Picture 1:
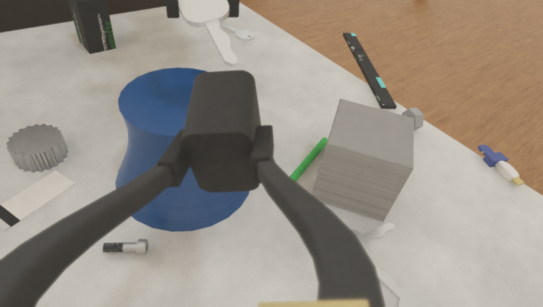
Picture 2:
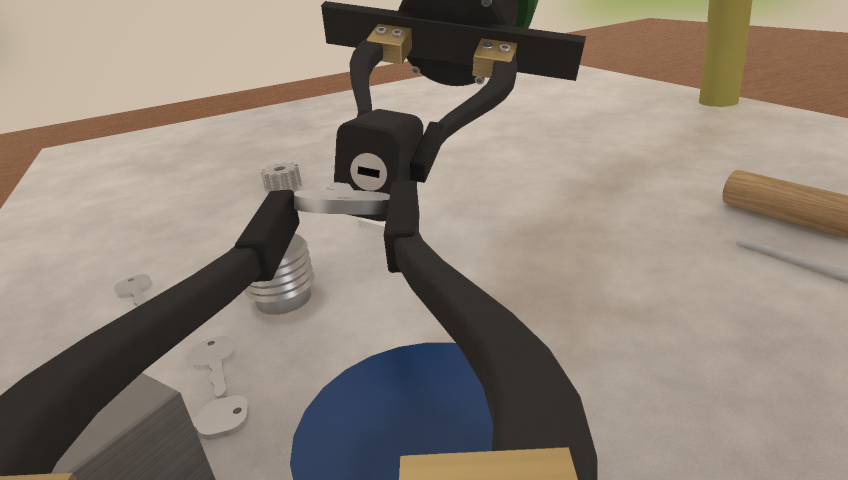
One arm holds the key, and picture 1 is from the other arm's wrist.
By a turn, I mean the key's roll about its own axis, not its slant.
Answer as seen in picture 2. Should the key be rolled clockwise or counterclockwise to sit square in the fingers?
Counterclockwise
